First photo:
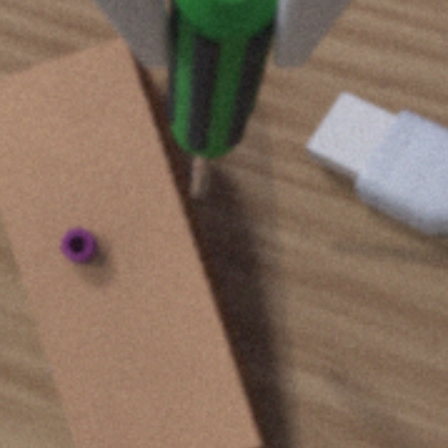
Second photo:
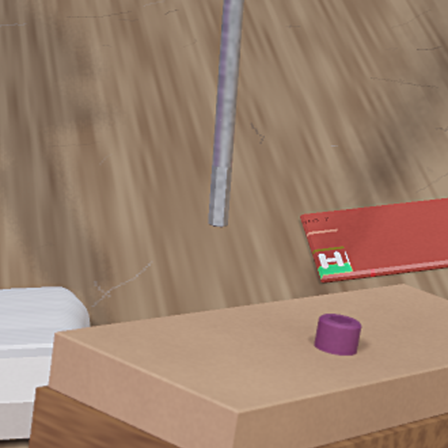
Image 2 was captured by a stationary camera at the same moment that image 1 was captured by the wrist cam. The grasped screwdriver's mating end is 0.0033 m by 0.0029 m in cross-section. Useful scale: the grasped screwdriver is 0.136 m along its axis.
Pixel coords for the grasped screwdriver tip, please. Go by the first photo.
(199, 191)
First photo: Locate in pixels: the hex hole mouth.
(77, 244)
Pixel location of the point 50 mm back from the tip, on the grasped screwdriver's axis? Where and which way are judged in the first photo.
(206, 140)
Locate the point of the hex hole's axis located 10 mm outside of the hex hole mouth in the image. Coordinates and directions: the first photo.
(69, 239)
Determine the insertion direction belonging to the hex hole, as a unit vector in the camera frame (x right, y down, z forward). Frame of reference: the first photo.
[0.06, 0.13, 0.99]
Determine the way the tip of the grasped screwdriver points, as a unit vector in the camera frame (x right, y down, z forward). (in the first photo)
[-0.04, 0.17, 0.99]
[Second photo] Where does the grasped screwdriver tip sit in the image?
(217, 225)
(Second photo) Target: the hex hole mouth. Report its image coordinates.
(340, 319)
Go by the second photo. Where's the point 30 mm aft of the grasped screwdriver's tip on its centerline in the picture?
(230, 42)
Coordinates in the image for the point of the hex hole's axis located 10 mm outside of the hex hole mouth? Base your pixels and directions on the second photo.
(351, 260)
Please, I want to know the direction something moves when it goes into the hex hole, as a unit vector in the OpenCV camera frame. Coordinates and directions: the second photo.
[-0.21, 0.91, 0.35]
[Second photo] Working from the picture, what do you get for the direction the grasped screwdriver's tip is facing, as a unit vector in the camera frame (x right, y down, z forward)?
[-0.12, 0.95, 0.30]
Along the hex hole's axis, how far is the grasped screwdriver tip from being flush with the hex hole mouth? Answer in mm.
8 mm
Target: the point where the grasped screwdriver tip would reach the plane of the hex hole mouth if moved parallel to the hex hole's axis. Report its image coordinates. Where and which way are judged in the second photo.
(210, 271)
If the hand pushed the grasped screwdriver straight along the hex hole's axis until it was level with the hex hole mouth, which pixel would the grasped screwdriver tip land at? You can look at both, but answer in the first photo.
(202, 196)
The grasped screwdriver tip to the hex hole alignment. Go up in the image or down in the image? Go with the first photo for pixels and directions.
Down
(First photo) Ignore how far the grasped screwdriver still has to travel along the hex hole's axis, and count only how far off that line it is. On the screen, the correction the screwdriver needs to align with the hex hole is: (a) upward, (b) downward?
(b) downward
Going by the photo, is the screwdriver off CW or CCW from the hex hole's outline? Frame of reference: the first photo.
It's off 19° CW.
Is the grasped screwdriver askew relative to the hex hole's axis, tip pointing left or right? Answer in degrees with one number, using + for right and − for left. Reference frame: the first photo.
-5
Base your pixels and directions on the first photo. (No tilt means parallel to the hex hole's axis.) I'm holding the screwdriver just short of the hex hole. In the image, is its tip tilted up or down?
Down
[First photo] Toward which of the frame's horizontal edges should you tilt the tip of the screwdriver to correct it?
Toward the top edge
